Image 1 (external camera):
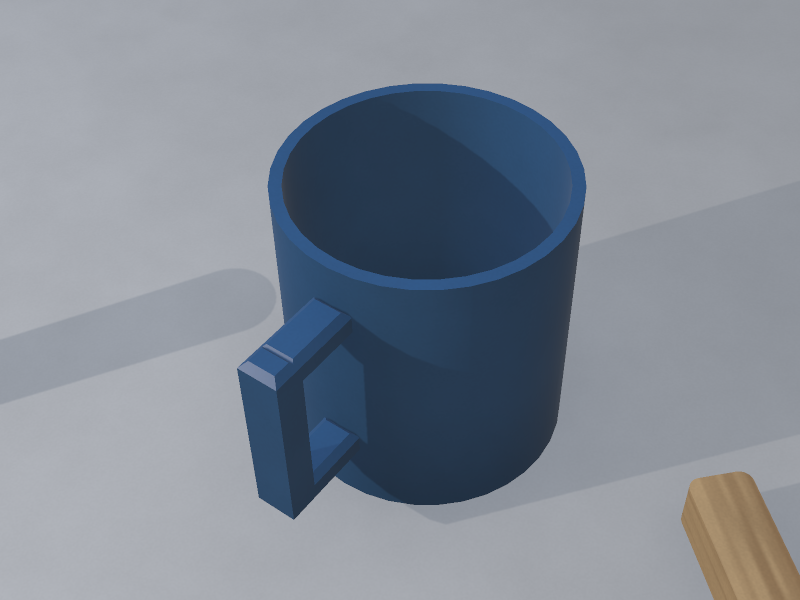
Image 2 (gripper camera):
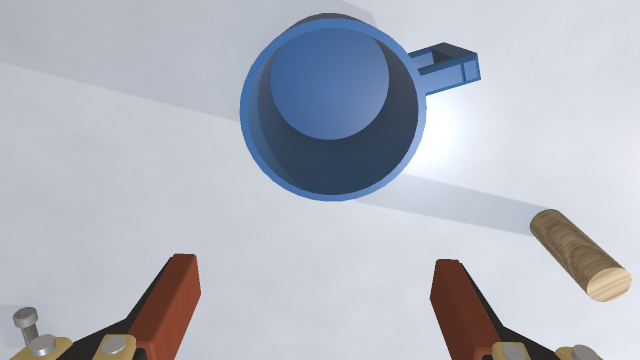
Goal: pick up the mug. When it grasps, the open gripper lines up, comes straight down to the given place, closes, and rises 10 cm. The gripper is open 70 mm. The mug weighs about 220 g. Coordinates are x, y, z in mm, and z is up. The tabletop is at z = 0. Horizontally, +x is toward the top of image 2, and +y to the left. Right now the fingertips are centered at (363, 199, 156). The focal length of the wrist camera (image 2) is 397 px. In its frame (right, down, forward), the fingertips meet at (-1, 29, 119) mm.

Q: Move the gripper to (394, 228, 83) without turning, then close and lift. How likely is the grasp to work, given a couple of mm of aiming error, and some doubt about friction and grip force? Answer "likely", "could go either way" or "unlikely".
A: could go either way
